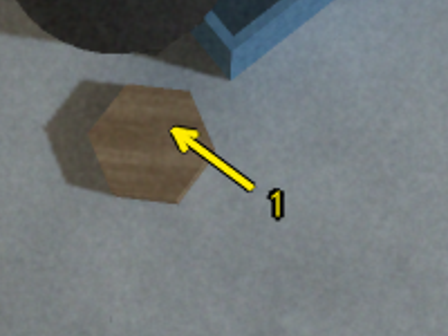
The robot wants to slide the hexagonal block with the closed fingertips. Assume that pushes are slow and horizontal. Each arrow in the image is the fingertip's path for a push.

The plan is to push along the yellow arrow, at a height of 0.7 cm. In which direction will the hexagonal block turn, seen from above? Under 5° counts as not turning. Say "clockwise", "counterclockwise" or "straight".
counterclockwise
